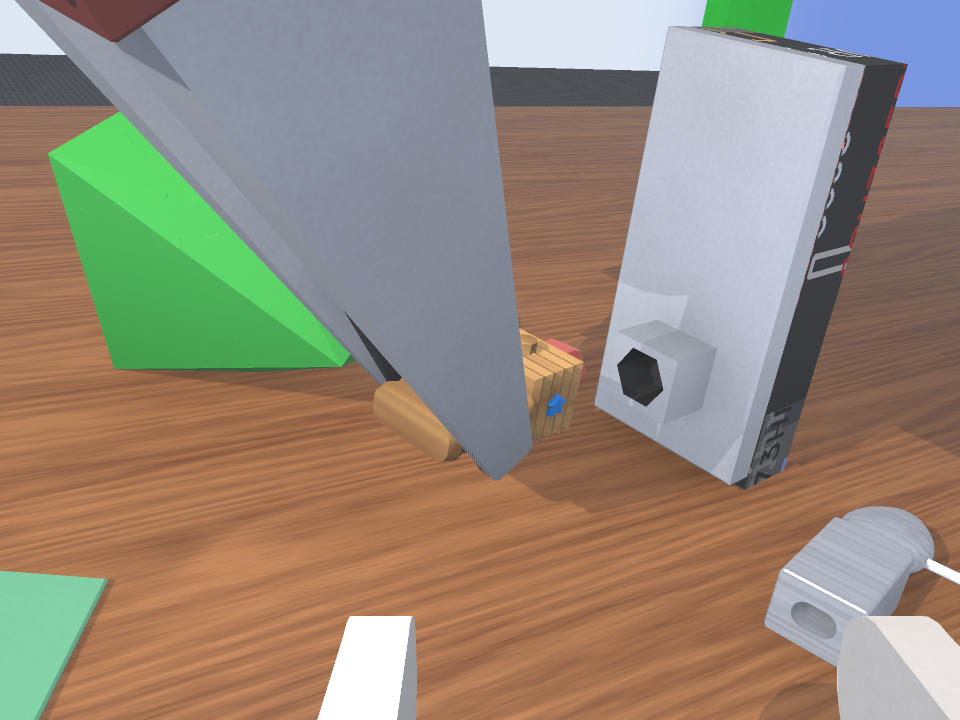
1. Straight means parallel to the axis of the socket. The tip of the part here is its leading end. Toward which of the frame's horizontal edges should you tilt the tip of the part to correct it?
Toward the bottom edge
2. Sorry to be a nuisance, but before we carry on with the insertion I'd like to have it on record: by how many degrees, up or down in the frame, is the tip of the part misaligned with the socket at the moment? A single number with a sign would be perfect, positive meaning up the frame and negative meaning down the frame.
+3°
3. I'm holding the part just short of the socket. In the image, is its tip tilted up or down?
Up
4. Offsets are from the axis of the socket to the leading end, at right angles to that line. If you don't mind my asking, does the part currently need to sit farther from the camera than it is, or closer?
closer
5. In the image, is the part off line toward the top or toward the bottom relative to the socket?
Toward the top
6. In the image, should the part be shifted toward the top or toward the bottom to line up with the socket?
Toward the bottom
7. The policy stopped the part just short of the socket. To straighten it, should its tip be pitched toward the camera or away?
Its tip should be pitched toward the camera.
